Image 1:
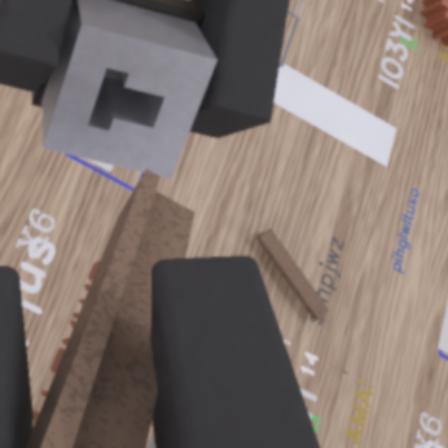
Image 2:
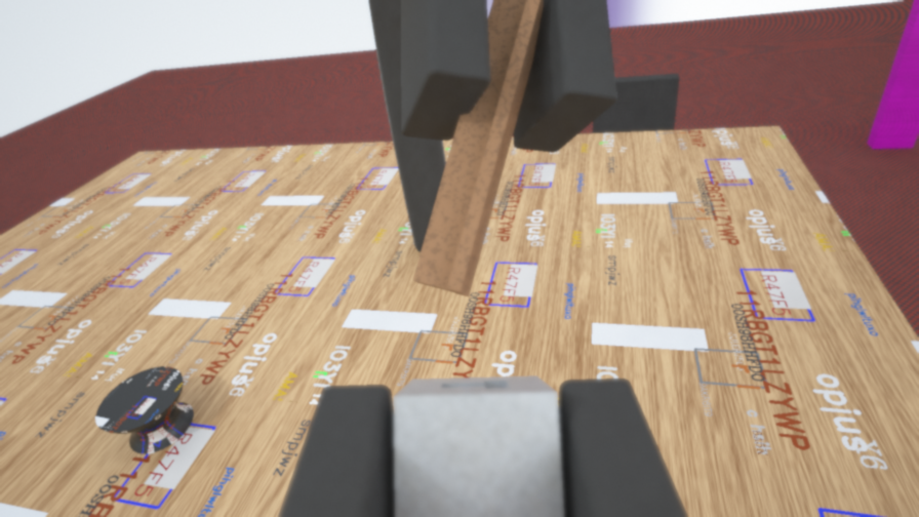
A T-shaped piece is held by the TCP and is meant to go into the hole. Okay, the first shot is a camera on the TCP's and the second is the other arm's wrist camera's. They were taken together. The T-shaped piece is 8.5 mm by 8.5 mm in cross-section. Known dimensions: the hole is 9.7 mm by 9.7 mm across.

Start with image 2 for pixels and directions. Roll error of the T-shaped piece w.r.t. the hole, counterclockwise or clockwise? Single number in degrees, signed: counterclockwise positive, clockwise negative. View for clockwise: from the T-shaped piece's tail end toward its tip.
-8

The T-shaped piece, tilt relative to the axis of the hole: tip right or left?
left

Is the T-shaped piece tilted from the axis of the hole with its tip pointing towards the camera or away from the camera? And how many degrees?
0°

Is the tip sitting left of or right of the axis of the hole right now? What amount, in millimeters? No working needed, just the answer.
left, 4.9 mm

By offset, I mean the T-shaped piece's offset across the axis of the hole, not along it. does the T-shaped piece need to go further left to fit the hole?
no

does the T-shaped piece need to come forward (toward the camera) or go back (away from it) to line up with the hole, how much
forward, 7.6 mm

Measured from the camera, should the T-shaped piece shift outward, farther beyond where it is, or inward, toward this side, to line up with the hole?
Inward

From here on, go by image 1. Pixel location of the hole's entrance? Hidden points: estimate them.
(128,105)

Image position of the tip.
(159,208)

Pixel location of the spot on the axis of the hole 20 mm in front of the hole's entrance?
(146,172)

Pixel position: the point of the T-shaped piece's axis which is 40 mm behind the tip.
(96,416)

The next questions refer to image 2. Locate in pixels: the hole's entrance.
(474,384)

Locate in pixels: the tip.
(440,288)

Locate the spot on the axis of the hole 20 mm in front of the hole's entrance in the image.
(470,248)

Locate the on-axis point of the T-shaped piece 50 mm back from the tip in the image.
(516,13)

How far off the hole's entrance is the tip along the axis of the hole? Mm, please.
14.7 mm

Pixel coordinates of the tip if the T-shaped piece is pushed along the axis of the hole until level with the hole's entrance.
(442,380)

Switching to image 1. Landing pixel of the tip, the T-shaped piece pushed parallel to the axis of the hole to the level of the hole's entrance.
(145,155)

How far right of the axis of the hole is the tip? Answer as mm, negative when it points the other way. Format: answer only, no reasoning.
0.5

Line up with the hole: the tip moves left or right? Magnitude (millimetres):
left, 0.5 mm
